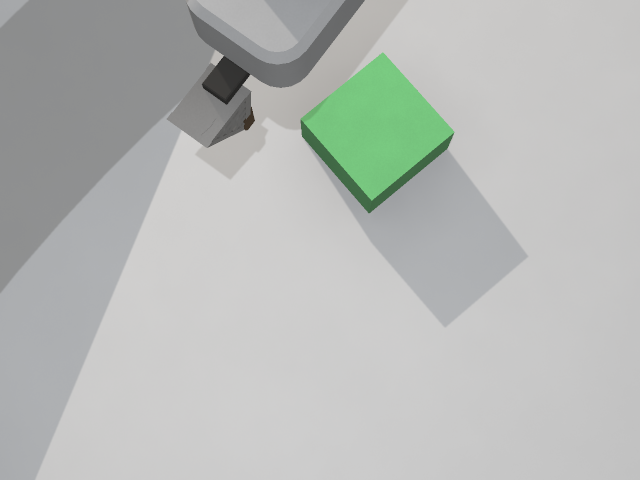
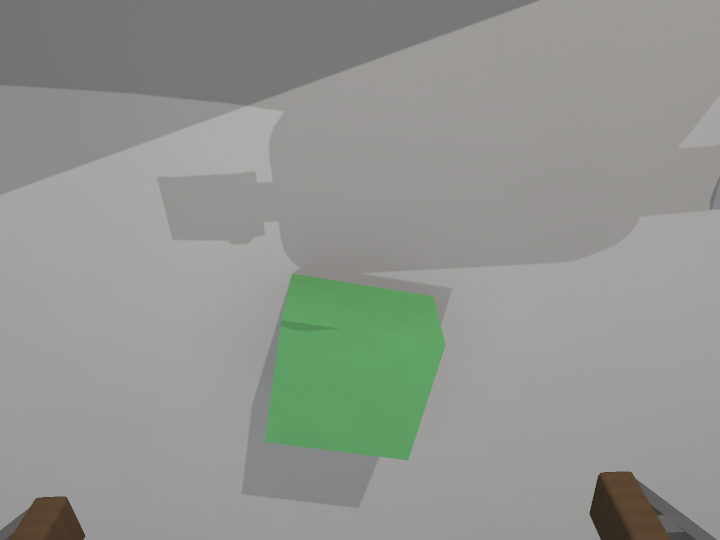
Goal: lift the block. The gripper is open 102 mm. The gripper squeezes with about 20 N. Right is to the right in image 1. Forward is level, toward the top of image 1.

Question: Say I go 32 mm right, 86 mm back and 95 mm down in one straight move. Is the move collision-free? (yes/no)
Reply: no
